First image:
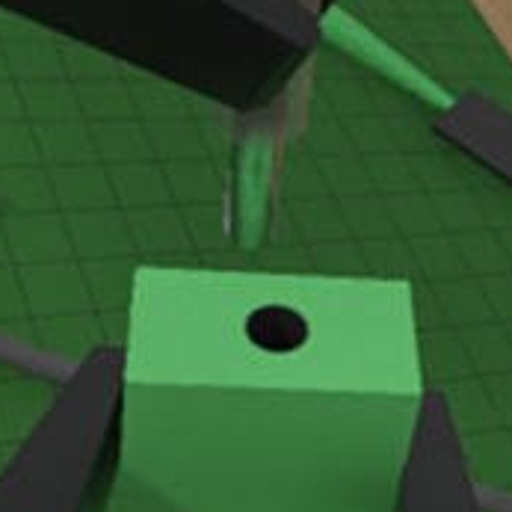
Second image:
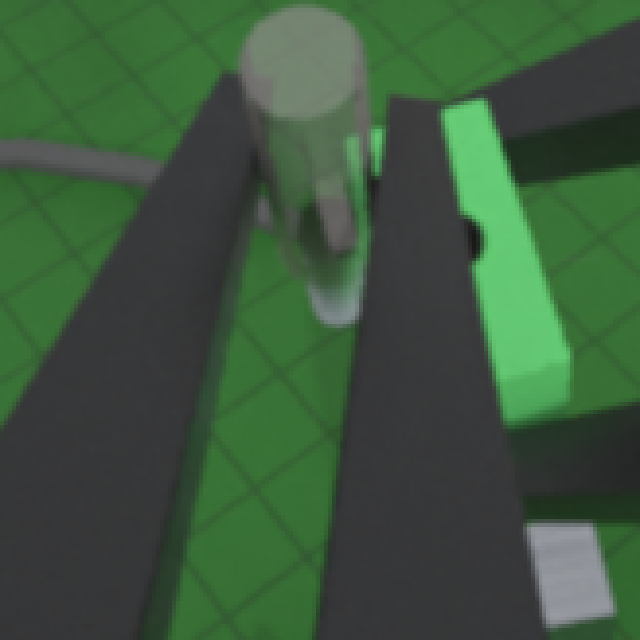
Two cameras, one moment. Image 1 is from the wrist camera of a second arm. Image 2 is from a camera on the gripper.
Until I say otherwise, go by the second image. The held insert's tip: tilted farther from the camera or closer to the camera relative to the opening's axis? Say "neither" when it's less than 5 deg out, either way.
neither
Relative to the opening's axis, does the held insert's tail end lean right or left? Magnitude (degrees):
Right, 0.7 deg
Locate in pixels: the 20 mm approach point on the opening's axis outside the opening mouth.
[448, 141]
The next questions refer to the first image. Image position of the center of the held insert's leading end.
[248, 236]
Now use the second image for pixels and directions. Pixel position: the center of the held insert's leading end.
[339, 302]
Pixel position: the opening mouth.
[453, 241]
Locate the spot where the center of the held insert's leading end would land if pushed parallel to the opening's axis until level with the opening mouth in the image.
[340, 304]
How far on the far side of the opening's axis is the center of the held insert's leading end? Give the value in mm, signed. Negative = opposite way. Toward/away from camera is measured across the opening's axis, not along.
-4.2
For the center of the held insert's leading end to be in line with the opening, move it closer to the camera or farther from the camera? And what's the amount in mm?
Farther, 4.2 mm
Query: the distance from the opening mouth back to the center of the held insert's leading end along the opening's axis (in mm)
0.4 mm
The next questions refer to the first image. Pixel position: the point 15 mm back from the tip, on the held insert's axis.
[259, 112]
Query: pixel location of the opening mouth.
[276, 328]
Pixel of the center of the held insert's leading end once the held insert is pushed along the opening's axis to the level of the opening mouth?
[248, 239]
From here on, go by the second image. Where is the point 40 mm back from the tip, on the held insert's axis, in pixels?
[308, 99]
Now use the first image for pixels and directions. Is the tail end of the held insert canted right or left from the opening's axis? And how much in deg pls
Left, 1.3 deg
